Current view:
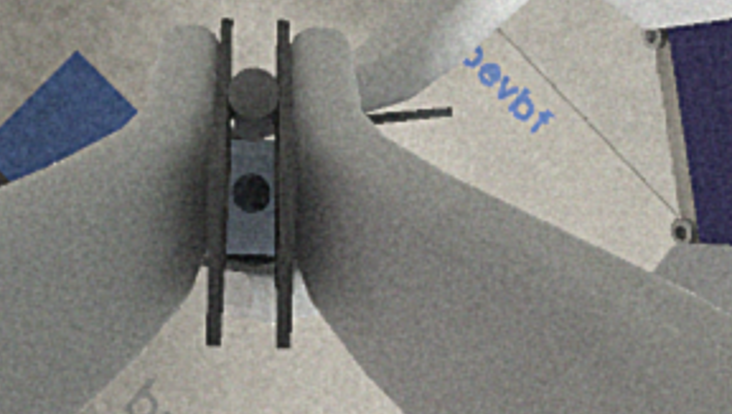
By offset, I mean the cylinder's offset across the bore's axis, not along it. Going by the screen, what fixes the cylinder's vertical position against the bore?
Bring it lower
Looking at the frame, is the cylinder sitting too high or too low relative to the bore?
Too high
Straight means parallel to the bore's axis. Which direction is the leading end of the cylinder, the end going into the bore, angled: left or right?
left
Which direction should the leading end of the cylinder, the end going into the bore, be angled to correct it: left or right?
right
